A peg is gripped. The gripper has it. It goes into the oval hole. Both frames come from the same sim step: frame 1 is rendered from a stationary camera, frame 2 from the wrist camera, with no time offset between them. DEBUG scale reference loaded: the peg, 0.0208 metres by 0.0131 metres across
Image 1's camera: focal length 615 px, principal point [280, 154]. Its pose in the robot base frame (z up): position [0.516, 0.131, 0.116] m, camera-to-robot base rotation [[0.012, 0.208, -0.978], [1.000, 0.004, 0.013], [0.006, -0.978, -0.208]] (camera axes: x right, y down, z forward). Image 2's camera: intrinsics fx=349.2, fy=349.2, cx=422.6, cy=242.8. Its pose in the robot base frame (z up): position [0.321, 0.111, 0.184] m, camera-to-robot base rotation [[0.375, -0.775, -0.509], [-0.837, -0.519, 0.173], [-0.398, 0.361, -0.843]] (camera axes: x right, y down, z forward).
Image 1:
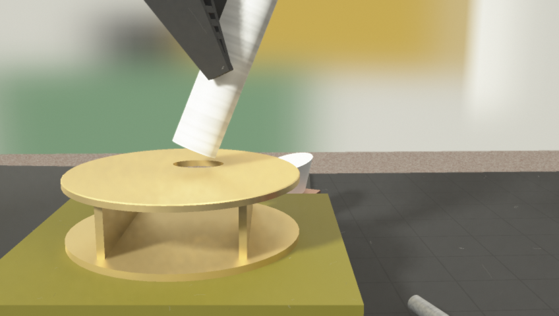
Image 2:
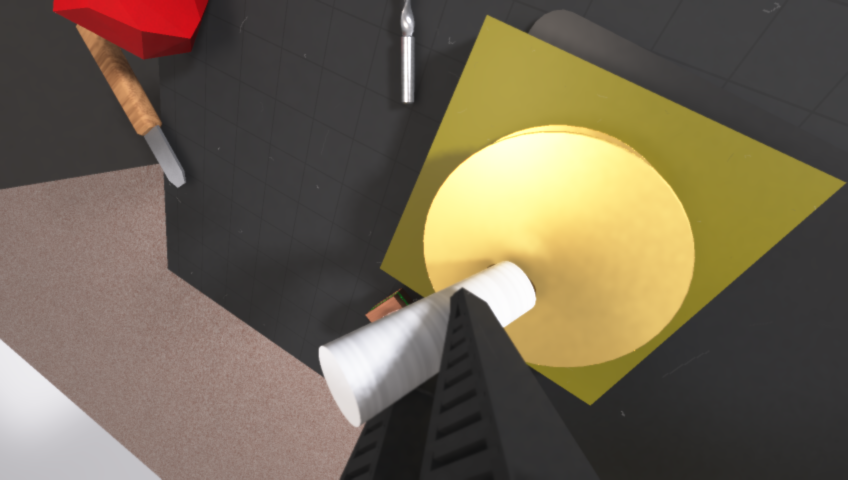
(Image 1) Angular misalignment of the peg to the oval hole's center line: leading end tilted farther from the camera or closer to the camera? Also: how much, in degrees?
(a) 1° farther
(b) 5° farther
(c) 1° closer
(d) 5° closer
d

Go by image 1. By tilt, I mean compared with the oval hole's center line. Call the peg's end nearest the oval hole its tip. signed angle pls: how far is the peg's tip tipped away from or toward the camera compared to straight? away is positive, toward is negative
-5°

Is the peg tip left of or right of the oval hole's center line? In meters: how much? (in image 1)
left, 0.0019 m

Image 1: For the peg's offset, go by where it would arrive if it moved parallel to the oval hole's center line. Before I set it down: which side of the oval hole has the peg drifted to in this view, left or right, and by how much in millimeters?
Left, 1.9 millimeters

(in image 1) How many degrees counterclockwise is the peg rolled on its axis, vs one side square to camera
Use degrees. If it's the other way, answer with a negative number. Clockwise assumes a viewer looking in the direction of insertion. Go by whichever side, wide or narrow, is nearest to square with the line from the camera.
-21

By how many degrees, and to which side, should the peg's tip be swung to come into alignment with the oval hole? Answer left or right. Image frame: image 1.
22 degrees, right

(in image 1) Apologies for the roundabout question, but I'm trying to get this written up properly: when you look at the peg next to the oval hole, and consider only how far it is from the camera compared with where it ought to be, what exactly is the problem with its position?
It's too close to the camera

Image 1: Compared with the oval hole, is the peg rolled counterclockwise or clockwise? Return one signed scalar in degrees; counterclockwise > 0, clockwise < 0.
-17

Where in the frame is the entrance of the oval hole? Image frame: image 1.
[198, 163]

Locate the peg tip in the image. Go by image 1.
[193, 149]

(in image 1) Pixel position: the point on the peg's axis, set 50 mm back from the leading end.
[236, 41]

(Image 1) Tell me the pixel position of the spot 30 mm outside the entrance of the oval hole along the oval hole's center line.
[196, 96]

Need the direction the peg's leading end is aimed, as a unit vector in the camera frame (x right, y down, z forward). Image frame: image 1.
[-0.37, 0.93, 0.07]

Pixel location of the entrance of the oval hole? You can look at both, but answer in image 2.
[509, 283]

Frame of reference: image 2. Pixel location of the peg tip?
[515, 284]

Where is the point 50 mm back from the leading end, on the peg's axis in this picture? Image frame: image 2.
[422, 338]

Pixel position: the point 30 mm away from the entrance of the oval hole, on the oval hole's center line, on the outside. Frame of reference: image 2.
[493, 323]

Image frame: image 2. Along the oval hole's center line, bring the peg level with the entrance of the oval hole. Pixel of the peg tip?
[518, 276]

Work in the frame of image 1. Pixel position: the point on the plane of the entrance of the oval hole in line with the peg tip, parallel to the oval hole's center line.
[194, 166]
